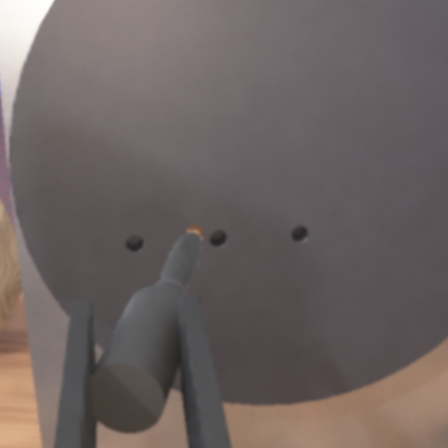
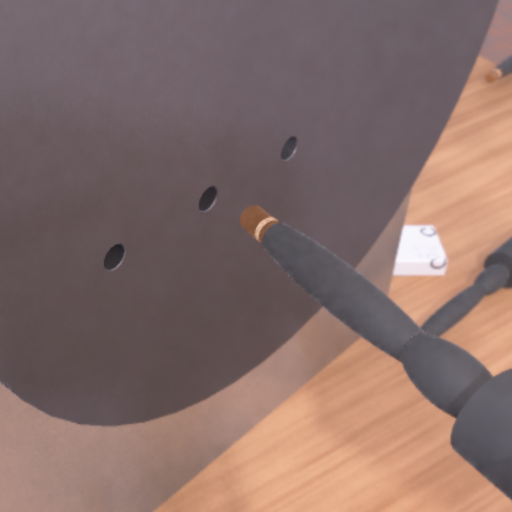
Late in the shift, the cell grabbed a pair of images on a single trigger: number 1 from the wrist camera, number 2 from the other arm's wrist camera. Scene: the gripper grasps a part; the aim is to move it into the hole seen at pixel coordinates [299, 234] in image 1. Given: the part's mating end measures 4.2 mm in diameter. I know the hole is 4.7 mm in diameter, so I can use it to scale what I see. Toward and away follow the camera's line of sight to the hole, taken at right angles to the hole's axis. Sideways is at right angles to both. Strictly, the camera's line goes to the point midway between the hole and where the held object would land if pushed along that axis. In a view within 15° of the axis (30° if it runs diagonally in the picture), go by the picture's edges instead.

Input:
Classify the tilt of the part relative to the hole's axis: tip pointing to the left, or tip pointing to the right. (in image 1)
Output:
Right

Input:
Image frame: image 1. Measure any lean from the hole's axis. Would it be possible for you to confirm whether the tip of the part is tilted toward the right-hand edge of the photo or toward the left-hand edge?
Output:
It is tilted toward the right-hand edge.

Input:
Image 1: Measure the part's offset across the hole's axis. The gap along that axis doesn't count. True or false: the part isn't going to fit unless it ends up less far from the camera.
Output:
False

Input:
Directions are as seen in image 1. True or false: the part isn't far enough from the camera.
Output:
True

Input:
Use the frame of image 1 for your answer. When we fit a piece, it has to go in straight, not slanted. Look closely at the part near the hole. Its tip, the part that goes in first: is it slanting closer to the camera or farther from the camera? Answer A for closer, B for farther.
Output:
B

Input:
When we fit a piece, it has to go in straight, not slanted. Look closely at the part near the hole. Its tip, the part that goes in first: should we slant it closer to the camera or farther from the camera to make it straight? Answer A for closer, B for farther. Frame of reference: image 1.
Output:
A

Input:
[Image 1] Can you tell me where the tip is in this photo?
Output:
(194, 232)

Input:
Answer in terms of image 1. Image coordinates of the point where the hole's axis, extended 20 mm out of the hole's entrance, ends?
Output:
(319, 264)

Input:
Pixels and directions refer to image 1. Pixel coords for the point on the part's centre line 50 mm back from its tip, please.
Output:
(159, 316)

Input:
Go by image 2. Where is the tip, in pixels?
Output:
(250, 216)

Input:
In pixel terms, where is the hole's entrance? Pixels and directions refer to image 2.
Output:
(289, 148)

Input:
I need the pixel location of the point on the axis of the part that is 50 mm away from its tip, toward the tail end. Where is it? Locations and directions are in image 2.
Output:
(491, 410)

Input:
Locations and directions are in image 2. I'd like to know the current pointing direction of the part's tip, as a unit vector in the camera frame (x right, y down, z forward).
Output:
[-0.48, -0.52, 0.70]

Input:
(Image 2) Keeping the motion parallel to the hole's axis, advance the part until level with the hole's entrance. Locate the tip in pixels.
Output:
(175, 176)

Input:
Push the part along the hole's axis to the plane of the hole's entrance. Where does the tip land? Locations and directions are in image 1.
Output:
(186, 210)

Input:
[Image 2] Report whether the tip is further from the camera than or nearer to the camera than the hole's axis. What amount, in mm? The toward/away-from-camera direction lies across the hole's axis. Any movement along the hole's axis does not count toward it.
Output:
Nearer, 30.0 mm

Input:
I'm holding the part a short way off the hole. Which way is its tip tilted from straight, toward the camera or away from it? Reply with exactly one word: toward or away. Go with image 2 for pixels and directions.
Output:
away

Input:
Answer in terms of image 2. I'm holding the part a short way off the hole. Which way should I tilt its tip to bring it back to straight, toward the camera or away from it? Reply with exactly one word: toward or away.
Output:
toward

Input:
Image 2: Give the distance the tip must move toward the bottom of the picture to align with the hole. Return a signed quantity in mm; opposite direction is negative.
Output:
-13.2

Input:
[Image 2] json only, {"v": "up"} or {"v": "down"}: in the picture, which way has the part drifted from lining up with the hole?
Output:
{"v": "down"}
